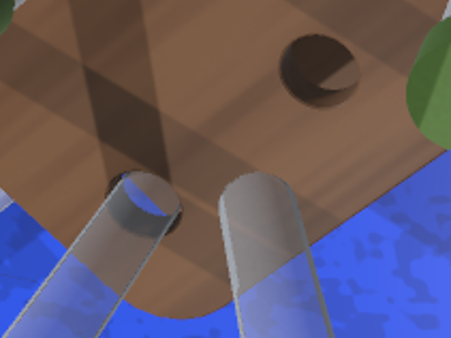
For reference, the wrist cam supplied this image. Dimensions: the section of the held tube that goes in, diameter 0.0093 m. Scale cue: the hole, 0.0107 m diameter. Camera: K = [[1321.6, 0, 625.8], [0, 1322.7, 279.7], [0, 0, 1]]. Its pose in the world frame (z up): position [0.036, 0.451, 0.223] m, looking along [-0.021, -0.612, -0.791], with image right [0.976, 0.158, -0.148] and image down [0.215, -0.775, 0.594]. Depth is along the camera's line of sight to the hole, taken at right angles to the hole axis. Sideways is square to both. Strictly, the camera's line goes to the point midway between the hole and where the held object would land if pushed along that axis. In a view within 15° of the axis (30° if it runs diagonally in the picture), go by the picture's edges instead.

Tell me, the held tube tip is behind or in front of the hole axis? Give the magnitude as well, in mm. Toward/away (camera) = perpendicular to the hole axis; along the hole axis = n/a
6.4 mm behind
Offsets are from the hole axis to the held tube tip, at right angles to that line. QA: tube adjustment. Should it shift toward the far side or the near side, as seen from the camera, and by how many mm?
Near side, 6.4 mm
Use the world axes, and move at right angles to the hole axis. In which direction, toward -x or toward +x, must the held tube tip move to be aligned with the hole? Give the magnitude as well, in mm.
1.5 mm +x
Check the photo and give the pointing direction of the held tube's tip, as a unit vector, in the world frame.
[-0.44, -0.15, -0.88]
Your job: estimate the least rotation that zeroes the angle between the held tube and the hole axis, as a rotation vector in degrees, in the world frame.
[3, -20, 2]
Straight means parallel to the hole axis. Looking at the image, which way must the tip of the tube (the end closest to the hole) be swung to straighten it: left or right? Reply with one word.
right
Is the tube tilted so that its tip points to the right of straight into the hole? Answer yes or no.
no
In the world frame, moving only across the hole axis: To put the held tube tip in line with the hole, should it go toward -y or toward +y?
+y
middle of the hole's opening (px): (319, 72)
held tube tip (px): (257, 203)
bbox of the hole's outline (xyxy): [280, 35, 358, 108]
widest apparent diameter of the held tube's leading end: 70 px
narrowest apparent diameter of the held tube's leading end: 60 px
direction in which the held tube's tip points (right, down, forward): [-0.33, -0.50, 0.80]
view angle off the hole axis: 26 deg
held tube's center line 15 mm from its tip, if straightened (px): (223, 265)
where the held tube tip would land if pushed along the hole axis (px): (306, 112)
